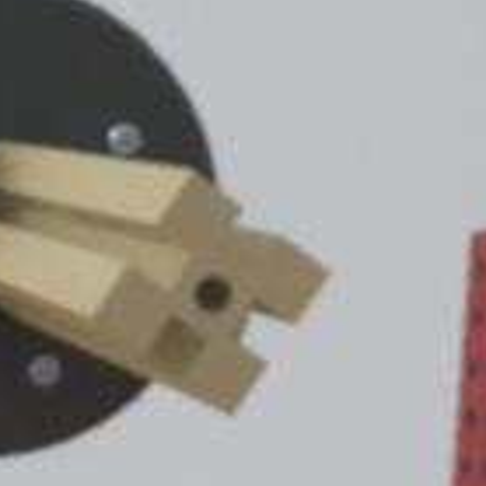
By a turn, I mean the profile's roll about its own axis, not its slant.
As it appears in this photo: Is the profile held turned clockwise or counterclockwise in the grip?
Clockwise
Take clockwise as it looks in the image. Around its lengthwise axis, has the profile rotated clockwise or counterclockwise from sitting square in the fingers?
Clockwise
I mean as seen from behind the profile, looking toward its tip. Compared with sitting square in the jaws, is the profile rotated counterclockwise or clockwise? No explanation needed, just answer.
Counterclockwise
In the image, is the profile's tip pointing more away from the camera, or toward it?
Toward
